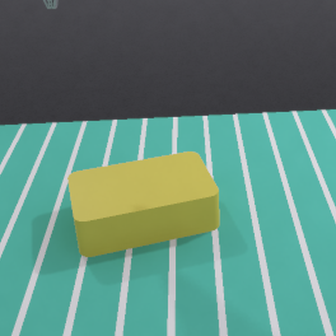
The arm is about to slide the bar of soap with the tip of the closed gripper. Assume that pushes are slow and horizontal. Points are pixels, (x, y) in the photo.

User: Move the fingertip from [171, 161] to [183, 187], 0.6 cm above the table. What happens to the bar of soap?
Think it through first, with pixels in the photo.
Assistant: In the photo, it goes mostly down.
The center of mass is at [143, 200]. Projected to the push's height, it's at [143, 209].
The push's line passes right of the center of mass.
Pushing down, right of the center of mass, turns it clockwise.
Answer: It slides, and turns clockwise by about 15° (seen from above).
